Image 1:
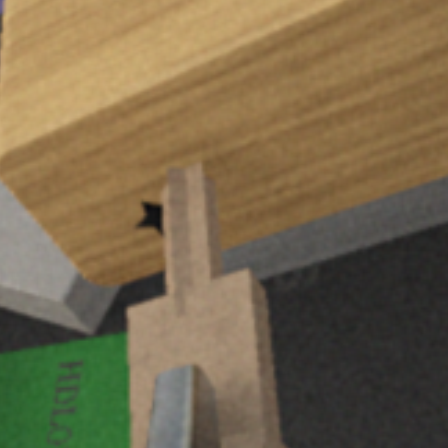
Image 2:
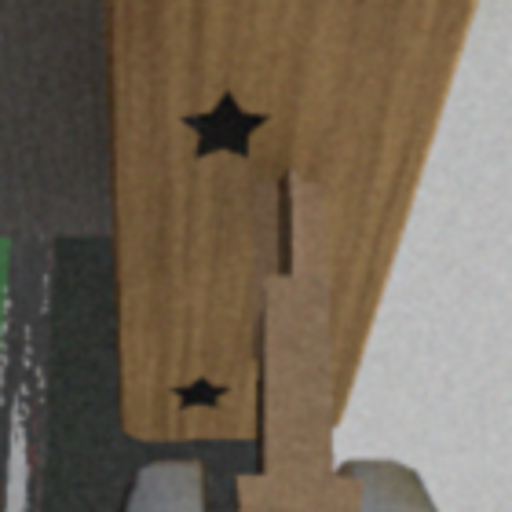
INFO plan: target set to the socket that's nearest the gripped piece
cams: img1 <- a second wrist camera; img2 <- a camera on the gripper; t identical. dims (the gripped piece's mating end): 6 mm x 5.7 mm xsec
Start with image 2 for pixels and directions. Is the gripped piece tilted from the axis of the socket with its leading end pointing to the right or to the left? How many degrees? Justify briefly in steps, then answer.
Leading end at (288, 192)
20 mm back along its center line: (290, 380)
If it were straight, that would be at (308, 384)
The difference has a component of 18.4 px to the left
At about 13.04 px/mm, that's 18.4 / 13.04 = 1.4 mm
Its rear end leans asin(1.4 / 20) = 4° that way, so its leading end points to the right
Answer: 4 deg right

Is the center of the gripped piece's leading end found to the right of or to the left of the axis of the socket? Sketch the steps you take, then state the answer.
Leading end at (288, 192), socket at (224, 129)
Gap along the axis ≈ 1.7 mm
Pushed straight in, it lands at (286, 178)
Its miss has a component of 57.7 px to the right
Scale that way ≈ 11.94 px/mm
Offset = 57.7 / 11.94 = 4.8 mm
Answer: Right

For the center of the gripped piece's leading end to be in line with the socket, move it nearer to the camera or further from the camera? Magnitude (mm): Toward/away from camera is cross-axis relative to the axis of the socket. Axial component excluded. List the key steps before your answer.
Image 2: leading end at (288, 192), socket at (224, 129)
Image 1: leading end at (187, 179), socket at (163, 217)
Let g be the gap along the axis, d the offset away from image 2's camera, and s the offset to the right in image 2
s ≈ 4.8 mm
In image 2 it looks 5.7 mm out along the axis: 0.67 g + 0.74 d - 0.03 s = 5.7
In image 1 it looks -3.9 mm out along the axis: 0.74 g - 0.36 d - 0.57 s = -3.9
Solving: g = 1.6 mm, d = 6.5 mm
Answer: 6.5 mm nearer

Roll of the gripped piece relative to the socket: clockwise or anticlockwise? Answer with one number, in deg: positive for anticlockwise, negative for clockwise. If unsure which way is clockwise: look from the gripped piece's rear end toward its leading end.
3

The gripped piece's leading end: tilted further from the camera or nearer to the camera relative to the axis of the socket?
Further

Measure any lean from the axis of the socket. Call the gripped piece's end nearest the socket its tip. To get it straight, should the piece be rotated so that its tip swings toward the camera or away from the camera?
Toward the camera

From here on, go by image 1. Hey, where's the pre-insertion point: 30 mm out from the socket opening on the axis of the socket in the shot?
(172, 439)

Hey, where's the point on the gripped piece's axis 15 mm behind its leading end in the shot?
(195, 295)

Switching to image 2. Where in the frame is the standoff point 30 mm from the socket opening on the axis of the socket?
(246, 439)

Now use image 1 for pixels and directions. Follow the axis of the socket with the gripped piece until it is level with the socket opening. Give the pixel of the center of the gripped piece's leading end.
(186, 167)
